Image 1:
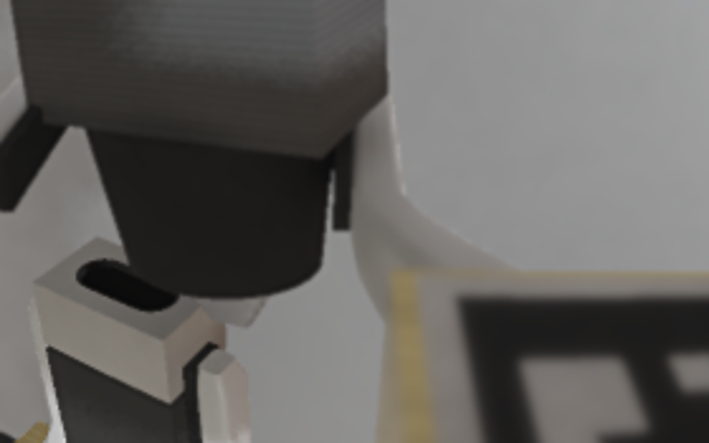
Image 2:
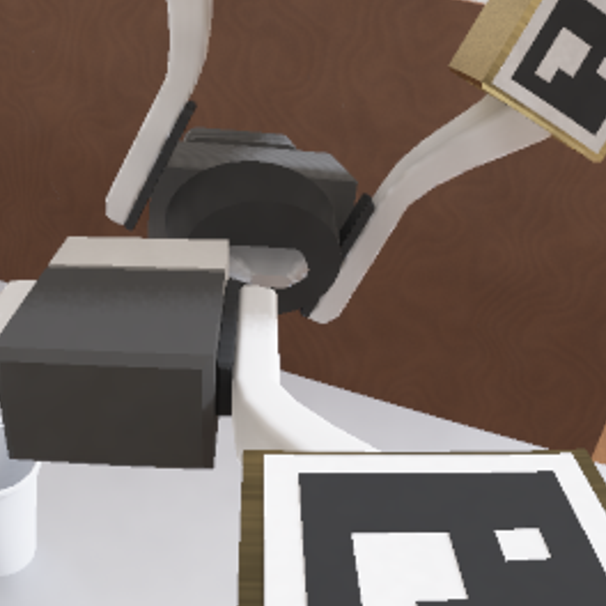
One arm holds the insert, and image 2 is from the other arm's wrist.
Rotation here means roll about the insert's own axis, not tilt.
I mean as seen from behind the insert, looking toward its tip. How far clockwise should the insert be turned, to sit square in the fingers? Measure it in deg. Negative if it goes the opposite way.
-22
